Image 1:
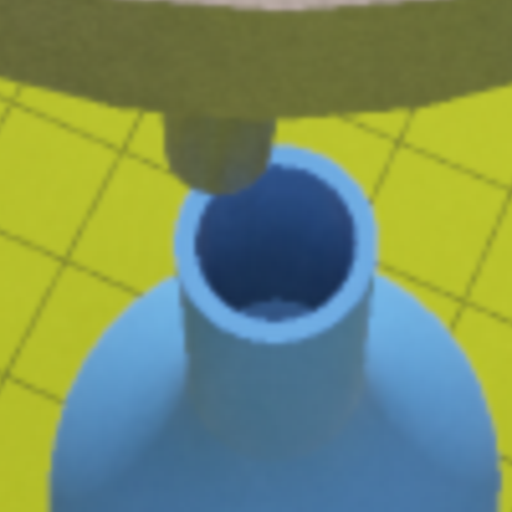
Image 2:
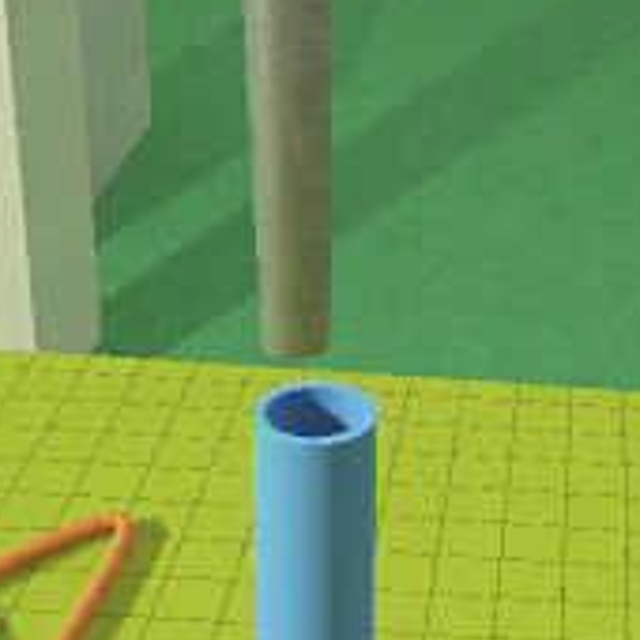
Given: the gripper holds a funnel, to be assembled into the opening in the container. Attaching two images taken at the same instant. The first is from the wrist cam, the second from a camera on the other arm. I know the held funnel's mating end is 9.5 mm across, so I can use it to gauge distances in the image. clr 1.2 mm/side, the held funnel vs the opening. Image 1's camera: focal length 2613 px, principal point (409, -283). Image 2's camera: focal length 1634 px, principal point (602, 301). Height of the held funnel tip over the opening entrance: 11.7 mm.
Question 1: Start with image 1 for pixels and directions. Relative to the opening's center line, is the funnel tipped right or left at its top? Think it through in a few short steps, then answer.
Tip at (218, 143)
20 mm back along its center line: (225, 31)
If it were straight, that would be at (212, 32)
The difference has a component of 13.1 px right
At about 15.92 px/mm, that's 13.1 / 15.92 = 0.8 mm
Its top leans asin(0.8 / 20) = 2° that way, so its tip points left
=> Right
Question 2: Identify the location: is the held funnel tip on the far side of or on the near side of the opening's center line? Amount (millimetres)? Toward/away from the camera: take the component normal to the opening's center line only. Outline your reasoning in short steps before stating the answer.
Image 1: tip at (218, 143), opening at (276, 242)
Image 2: tip at (296, 344), opening at (314, 412)
Let g be the gap along the axis, d the offset away from image 1's camera, and s the offset to the right in image 1
s ≈ -3.9 mm
In image 1 it looks 6.8 mm out along the axis: 0.31 g + 0.95 d + 0.03 s = 6.8
In image 2 it looks 7.7 mm out along the axis: 0.86 g - 0.15 d + 0.48 s = 7.7
Solving: g = 11.7 mm, d = 3.5 mm
=> Far side, 3.5 mm
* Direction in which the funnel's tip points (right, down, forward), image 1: [-0.09, 0.49, 0.87]
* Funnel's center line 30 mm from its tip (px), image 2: (290, 89)
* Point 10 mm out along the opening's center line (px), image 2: (314, 337)
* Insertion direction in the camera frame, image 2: [-0.08, 0.89, 0.44]
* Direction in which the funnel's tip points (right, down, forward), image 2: [-0.06, 0.91, 0.41]
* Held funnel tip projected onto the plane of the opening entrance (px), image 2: (296, 433)
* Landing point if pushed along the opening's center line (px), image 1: (221, 199)
